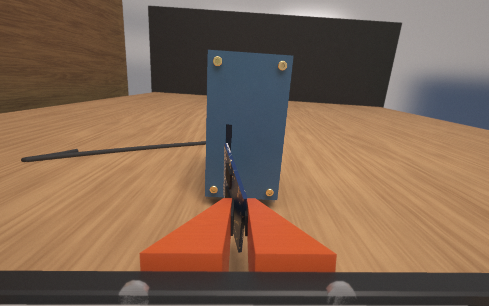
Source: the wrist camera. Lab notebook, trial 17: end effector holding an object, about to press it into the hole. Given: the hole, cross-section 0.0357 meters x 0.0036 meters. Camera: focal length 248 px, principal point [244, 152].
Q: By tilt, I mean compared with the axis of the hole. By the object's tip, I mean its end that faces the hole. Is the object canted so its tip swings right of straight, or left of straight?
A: Left

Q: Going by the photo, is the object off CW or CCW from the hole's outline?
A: It's off 3° CCW.

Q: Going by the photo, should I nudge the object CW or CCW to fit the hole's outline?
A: Nudge it 3° CW.

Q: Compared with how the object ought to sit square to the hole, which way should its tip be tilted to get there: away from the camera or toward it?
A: Away from the camera

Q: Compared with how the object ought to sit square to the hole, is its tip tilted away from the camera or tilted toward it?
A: Toward it

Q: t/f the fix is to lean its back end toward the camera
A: true
